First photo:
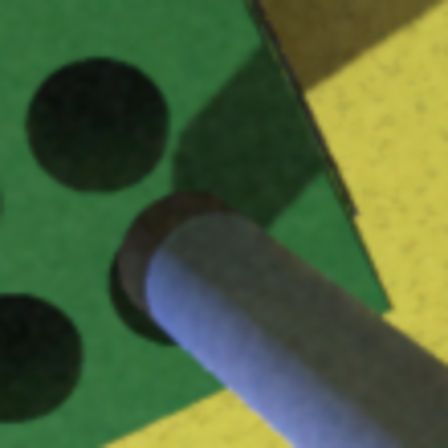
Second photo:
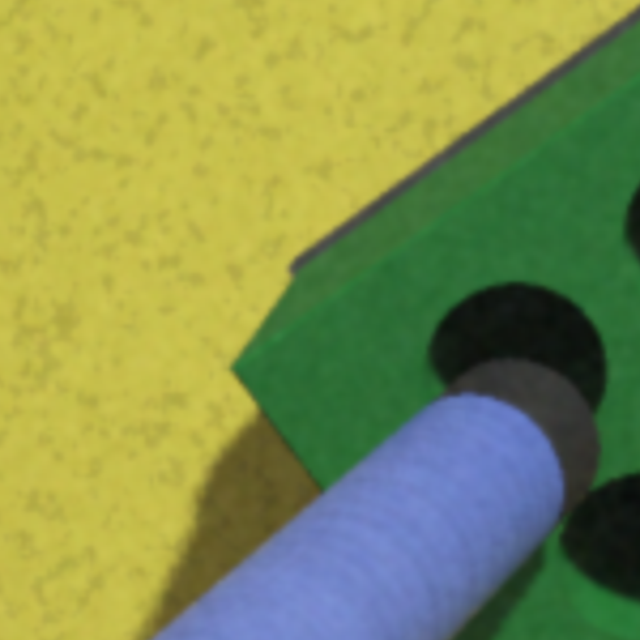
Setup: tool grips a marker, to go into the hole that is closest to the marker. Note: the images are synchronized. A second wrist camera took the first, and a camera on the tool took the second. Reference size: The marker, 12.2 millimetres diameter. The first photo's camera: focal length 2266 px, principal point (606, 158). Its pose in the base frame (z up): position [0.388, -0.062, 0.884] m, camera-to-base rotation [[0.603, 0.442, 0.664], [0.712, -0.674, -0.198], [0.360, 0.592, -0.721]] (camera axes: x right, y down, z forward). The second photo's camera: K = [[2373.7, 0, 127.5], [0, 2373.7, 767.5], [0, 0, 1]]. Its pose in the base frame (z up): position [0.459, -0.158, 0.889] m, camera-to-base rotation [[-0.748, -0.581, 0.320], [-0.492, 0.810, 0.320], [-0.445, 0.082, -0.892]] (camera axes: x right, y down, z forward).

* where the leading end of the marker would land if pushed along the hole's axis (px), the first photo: (177, 241)
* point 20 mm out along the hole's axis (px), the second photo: (489, 456)
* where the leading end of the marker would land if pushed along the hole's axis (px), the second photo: (525, 425)
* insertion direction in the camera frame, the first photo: [-0.24, -0.28, 0.93]
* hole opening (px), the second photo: (515, 372)
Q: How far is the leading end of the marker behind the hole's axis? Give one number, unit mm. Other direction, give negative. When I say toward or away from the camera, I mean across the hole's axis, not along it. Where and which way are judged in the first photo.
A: -3.9
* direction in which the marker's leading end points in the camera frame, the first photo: [-0.50, -0.25, 0.83]
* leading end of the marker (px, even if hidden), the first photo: (179, 251)
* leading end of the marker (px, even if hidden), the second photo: (522, 438)
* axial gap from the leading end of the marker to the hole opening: 3.1 mm
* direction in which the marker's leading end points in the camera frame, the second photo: [0.48, -0.44, 0.76]
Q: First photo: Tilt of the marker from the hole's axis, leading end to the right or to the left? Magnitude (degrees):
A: left, 16°
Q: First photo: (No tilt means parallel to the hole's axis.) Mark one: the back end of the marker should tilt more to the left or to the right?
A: left
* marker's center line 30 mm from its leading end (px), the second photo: (346, 605)
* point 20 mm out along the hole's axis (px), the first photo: (192, 358)
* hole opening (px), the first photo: (178, 281)
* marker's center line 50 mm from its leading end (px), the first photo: (415, 443)
